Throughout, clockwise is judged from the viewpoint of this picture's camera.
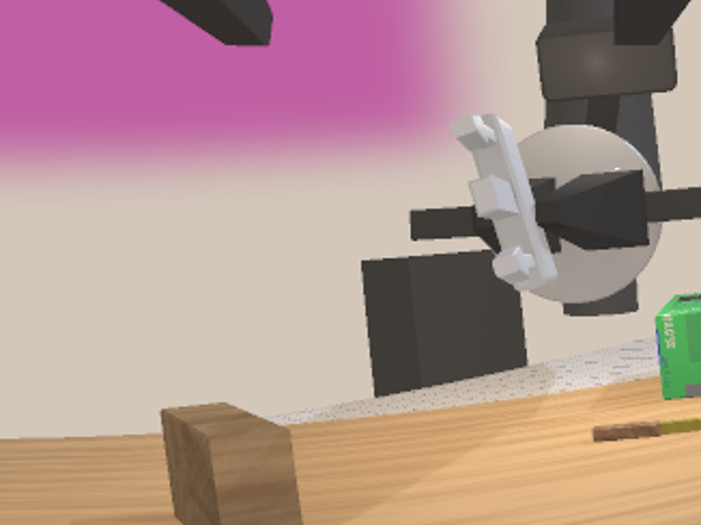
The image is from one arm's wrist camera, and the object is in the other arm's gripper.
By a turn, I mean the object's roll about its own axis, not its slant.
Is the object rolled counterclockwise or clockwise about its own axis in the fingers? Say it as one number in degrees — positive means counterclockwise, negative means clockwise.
+13
